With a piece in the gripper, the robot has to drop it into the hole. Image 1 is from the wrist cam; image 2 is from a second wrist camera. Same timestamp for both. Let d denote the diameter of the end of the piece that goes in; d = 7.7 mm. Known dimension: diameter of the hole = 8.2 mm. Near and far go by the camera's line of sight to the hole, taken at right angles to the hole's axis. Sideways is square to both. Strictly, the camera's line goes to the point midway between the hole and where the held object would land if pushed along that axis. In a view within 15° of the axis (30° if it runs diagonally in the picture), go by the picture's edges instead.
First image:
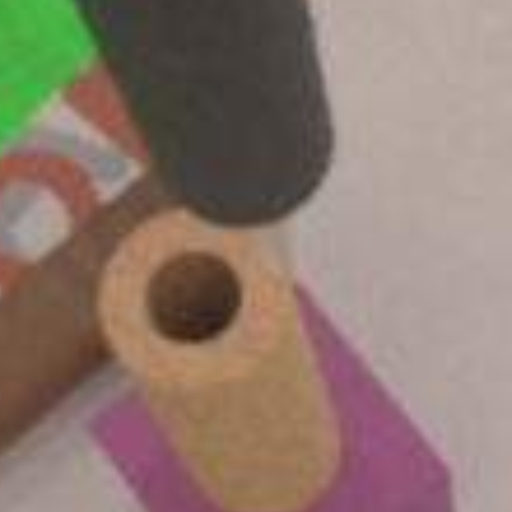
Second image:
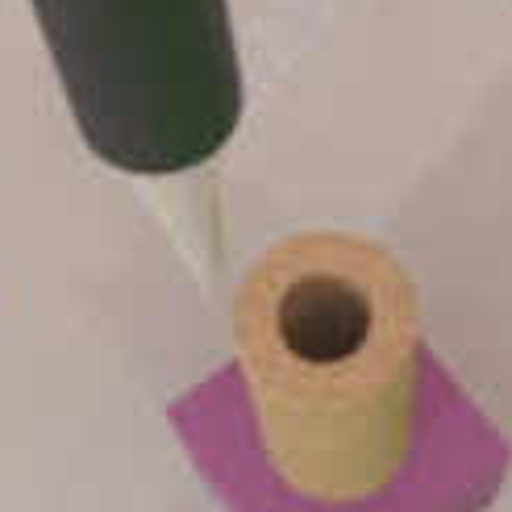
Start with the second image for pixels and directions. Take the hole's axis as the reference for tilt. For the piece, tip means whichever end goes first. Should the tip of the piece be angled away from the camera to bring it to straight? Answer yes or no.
yes

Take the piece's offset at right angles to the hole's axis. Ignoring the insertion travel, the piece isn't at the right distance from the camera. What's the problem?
It's too far from the camera.

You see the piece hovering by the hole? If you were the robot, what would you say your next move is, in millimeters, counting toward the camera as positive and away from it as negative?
+2.2 mm
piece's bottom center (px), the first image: (289, 272)
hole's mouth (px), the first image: (192, 297)
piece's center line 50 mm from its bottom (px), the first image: (215, 58)
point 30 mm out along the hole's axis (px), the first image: (127, 157)
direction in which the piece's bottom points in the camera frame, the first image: [0.05, 0.29, 0.96]
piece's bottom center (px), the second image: (215, 291)
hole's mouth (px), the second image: (324, 317)
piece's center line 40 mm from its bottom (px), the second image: (147, 59)
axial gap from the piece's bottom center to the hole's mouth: 7.1 mm
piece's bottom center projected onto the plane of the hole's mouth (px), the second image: (222, 313)
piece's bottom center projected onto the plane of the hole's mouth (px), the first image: (298, 301)

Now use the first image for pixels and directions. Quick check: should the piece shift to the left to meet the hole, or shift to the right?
It should shift to the left.

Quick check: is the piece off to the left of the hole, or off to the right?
It's off to the right.
